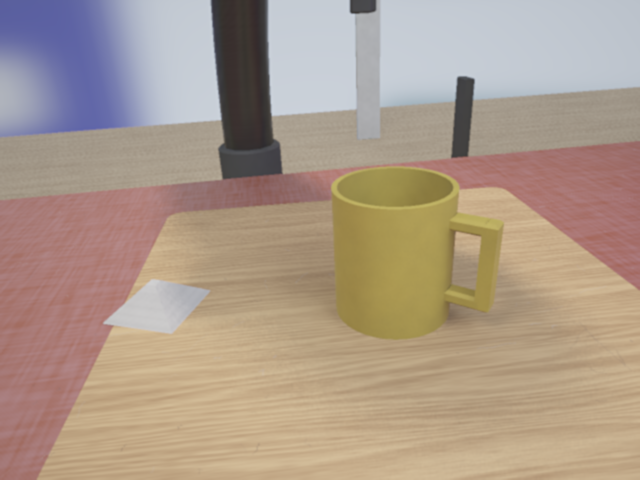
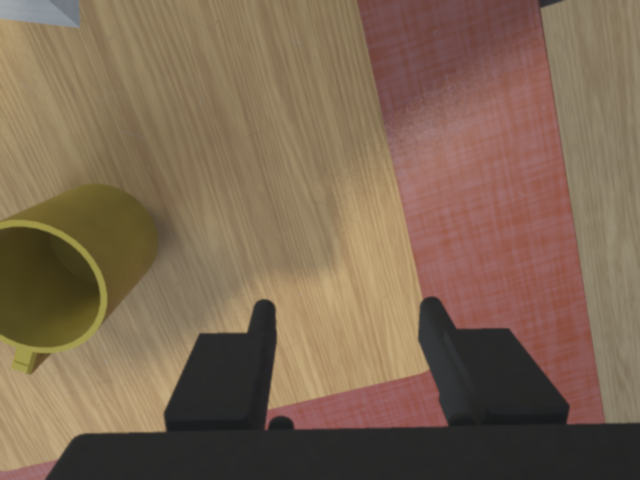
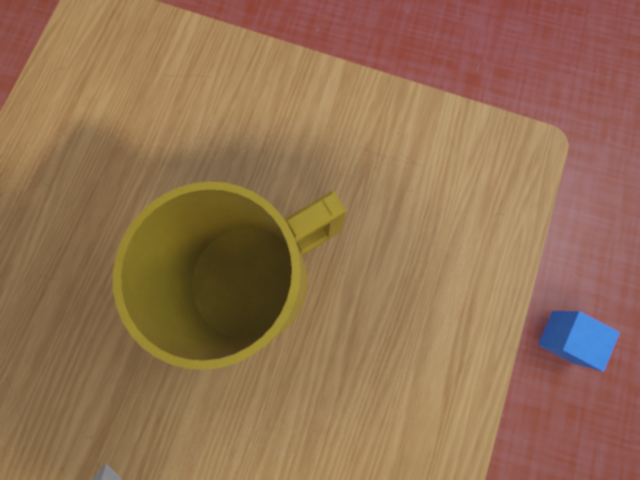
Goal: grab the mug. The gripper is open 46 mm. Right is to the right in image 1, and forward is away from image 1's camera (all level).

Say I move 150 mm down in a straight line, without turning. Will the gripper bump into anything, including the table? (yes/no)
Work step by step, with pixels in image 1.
Path of the gripper's tip: (363, 13) to (365, 180)
Height above the table: 186 mm to 36 mm
Nothing is in the way.
Answer: no
